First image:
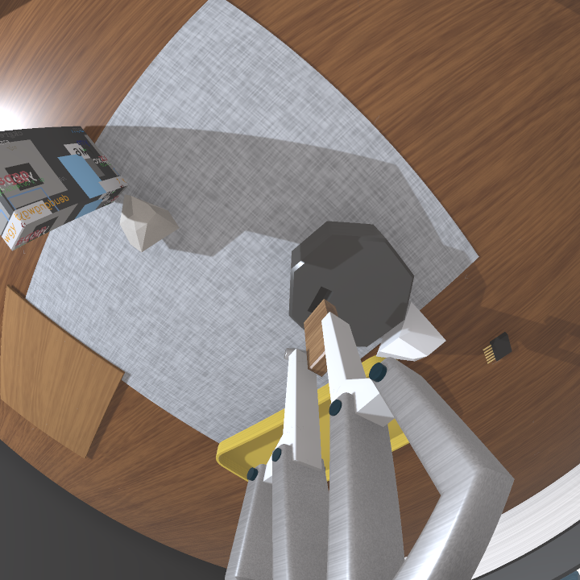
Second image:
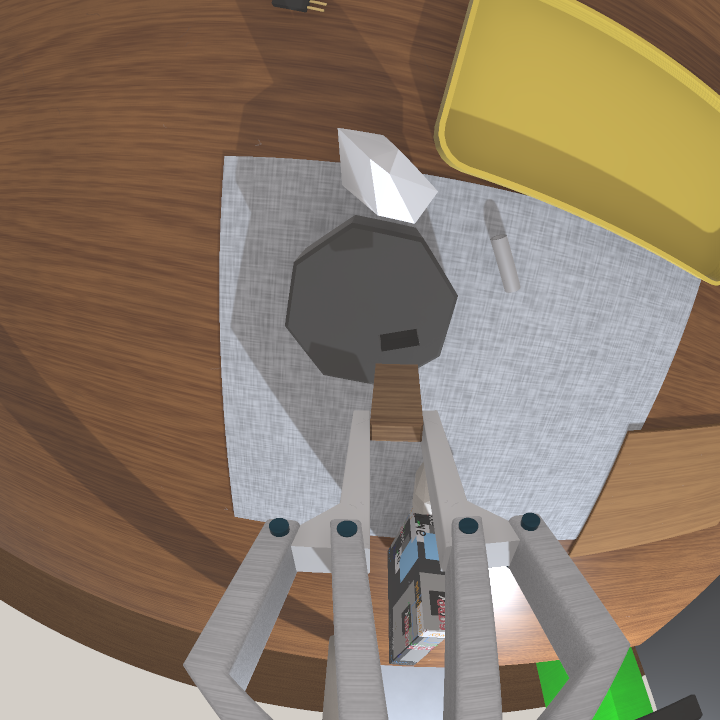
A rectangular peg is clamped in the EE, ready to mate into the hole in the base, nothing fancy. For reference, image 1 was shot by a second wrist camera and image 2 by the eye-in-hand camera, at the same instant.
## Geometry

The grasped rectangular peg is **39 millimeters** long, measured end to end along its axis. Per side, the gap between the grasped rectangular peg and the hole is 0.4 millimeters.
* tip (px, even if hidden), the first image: [319, 313]
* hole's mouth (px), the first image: [320, 301]
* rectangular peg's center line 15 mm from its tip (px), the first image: [322, 329]
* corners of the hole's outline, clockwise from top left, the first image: [321, 286], [333, 291], [319, 316], [307, 310]
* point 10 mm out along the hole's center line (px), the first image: [321, 310]
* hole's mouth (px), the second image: [399, 340]
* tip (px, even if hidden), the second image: [396, 371]
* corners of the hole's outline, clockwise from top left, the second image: [378, 335], [417, 328], [419, 345], [381, 351]
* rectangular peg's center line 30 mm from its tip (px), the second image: [396, 416]
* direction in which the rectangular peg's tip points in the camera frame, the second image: [0.07, -0.45, 0.89]
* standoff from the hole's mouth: 20.6 mm
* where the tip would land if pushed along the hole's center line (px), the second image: [394, 348]
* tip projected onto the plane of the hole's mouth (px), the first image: [316, 295]

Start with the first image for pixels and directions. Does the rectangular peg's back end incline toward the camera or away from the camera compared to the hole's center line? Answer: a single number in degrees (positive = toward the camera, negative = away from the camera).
2

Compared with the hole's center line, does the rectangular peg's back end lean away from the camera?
no

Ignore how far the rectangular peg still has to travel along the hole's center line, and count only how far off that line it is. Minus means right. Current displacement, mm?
1.5 mm

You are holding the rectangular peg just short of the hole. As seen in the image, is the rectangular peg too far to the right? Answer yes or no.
No

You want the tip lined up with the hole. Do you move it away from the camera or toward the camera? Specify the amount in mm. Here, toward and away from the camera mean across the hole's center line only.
away, 4.3 mm

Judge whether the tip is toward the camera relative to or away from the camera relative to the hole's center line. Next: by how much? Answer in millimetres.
toward, 4.3 mm

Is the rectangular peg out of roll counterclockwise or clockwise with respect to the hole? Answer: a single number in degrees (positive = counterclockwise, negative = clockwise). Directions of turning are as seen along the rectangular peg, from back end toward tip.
-11

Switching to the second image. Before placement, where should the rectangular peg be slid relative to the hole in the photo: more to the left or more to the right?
It should be slid more to the right.

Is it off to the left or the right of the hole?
left

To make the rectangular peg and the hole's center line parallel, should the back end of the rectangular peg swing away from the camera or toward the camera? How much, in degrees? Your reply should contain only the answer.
0°
